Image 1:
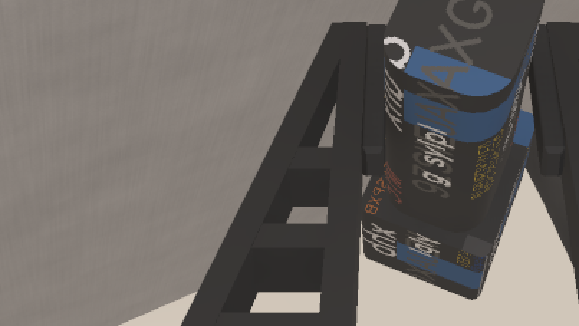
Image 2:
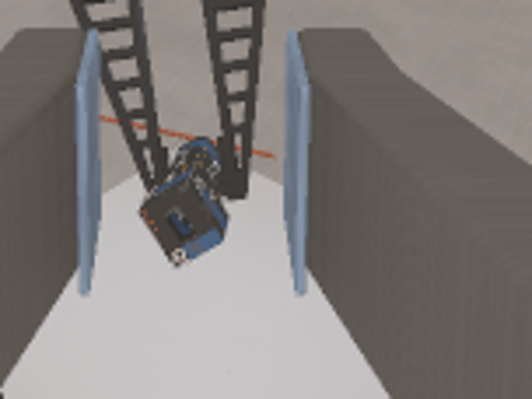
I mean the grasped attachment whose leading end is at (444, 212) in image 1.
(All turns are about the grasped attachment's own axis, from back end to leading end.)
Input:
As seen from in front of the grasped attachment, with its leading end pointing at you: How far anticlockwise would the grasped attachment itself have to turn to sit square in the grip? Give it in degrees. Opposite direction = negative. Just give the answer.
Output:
-22
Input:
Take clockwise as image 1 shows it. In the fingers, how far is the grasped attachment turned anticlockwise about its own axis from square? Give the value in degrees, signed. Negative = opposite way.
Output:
-22
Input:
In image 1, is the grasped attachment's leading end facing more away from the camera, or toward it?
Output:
Away
